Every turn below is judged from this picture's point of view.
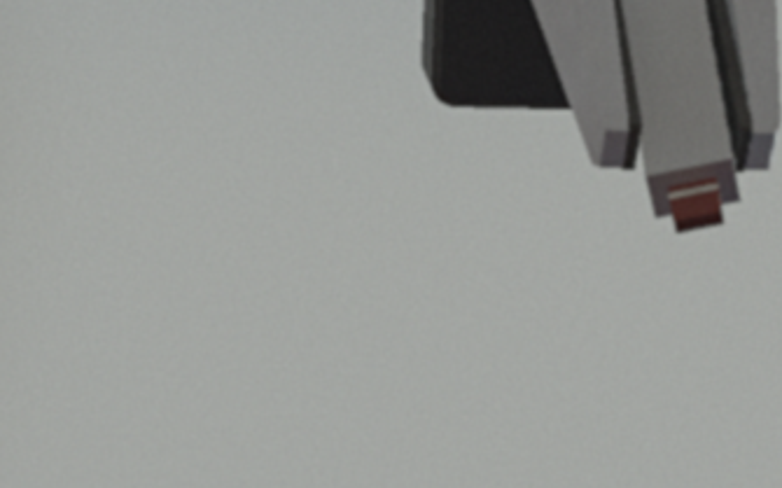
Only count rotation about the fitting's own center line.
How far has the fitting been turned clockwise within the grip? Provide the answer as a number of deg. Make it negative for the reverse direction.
-17.6
